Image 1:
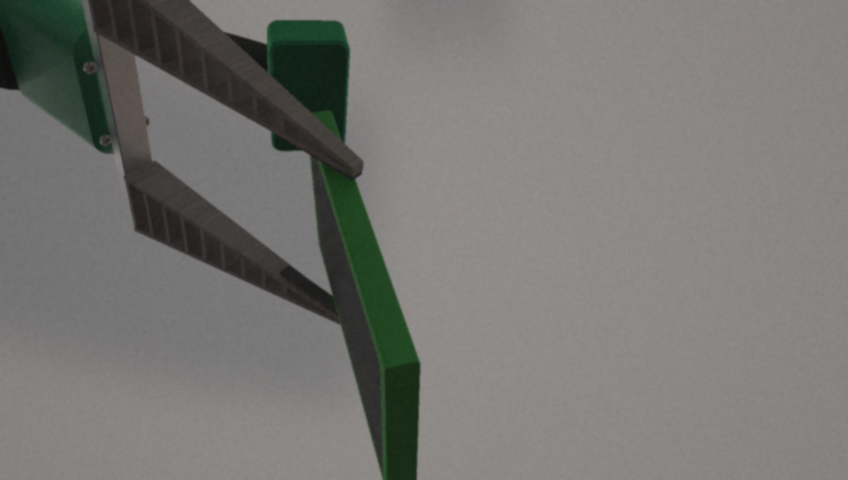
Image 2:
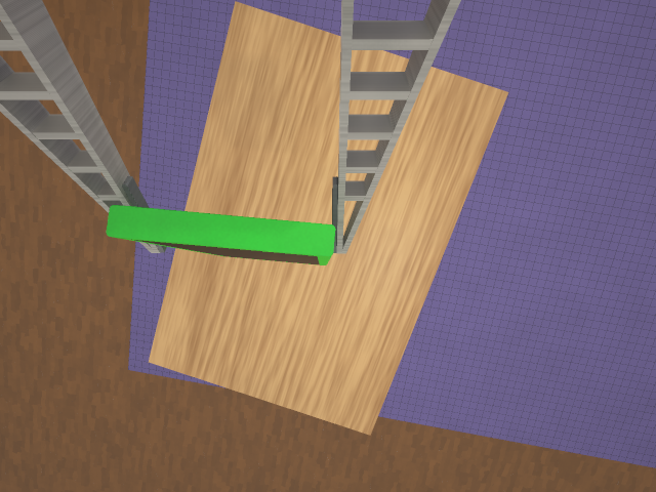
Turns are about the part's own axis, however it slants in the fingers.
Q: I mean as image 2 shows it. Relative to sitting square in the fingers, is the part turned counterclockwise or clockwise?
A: Clockwise
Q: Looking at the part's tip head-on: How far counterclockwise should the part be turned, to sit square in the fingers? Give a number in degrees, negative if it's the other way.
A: -5
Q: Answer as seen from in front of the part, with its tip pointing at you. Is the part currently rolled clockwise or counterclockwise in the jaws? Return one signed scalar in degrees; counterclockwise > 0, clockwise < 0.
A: 5
